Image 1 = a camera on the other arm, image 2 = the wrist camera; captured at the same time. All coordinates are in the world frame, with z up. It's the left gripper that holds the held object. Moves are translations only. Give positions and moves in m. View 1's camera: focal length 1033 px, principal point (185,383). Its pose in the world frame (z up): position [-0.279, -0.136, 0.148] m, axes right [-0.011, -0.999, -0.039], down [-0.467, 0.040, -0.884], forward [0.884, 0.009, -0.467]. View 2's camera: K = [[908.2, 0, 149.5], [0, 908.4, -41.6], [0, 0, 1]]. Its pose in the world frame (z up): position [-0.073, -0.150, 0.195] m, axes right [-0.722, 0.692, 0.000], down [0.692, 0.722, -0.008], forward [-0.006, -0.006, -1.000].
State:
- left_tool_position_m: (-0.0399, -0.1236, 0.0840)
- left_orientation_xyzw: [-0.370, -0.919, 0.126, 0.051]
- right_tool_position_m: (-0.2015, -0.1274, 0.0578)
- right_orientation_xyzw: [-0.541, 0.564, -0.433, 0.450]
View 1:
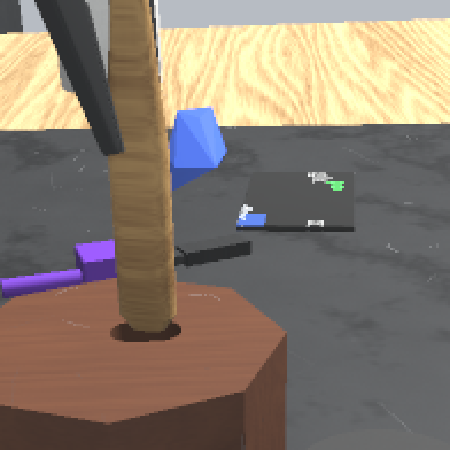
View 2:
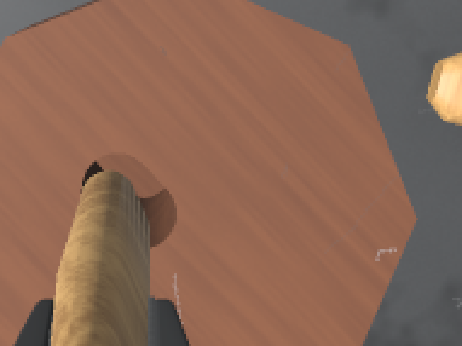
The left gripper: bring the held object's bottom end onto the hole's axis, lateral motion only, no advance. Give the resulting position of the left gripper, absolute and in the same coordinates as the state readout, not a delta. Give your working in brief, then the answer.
Now at (-0.0399, -0.1236, 0.0840)
Move by (-0.0022, 0.0008, 0.0000)
x: -0.0399 - 0.0022 = -0.0421
y: -0.1236 + 0.0008 = -0.1228
z: 0.0840 + 0.0000 = 0.0840
=> (-0.0421, -0.1228, 0.0840)
